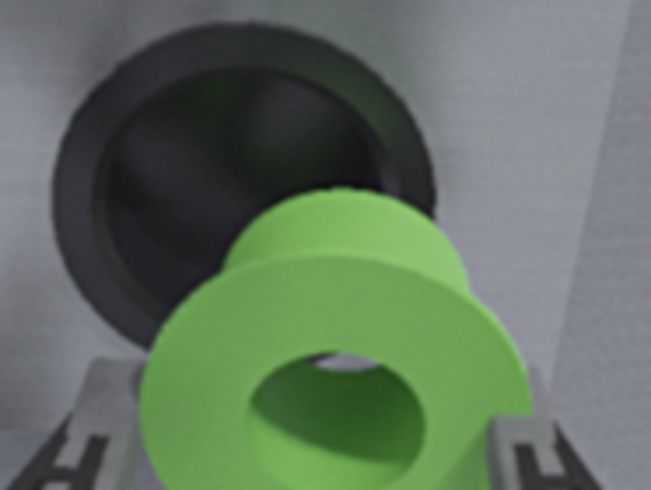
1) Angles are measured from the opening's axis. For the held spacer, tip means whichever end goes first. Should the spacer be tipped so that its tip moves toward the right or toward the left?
Its tip should move toward the left.

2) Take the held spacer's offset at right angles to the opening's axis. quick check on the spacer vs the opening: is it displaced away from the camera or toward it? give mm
away from the camera, 10.3 mm

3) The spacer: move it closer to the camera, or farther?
Closer

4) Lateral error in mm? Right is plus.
12.1 mm

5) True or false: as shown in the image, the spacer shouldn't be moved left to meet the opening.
False

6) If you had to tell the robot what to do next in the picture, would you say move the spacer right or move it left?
I'd say move it left.
